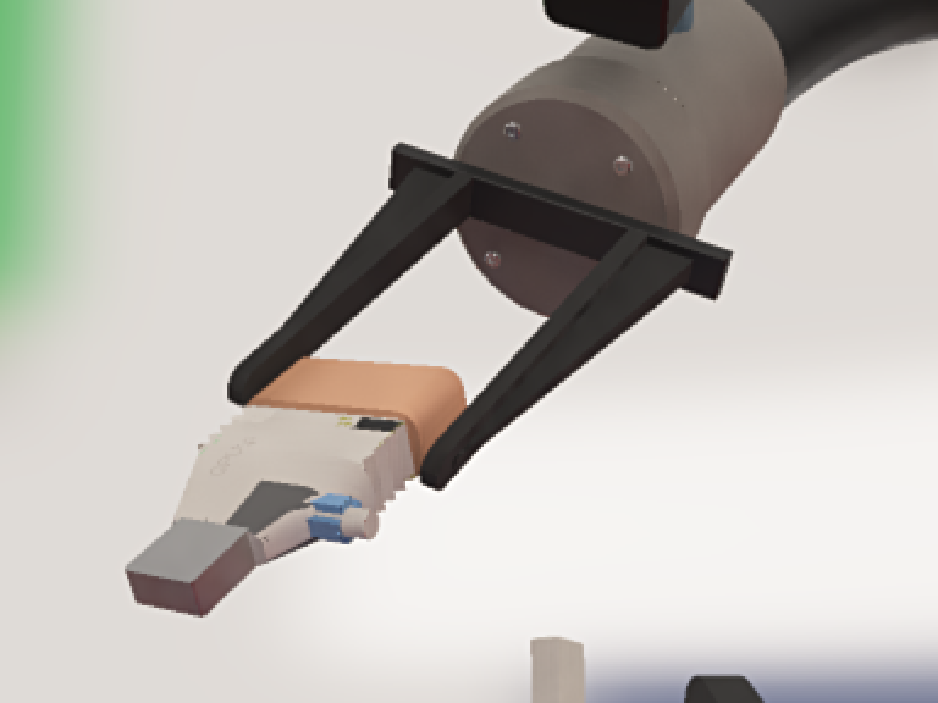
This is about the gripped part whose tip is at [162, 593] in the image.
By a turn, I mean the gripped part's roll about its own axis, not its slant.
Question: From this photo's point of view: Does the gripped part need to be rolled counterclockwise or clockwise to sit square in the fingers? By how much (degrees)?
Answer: 19 deg clockwise
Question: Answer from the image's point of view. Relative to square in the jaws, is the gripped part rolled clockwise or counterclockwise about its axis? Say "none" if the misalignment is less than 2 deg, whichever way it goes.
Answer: Counterclockwise
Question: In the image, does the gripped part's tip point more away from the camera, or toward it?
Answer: Toward
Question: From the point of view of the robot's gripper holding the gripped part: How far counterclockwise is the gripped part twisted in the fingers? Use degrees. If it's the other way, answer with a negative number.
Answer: -19
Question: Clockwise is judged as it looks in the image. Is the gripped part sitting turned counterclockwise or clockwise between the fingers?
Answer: Counterclockwise
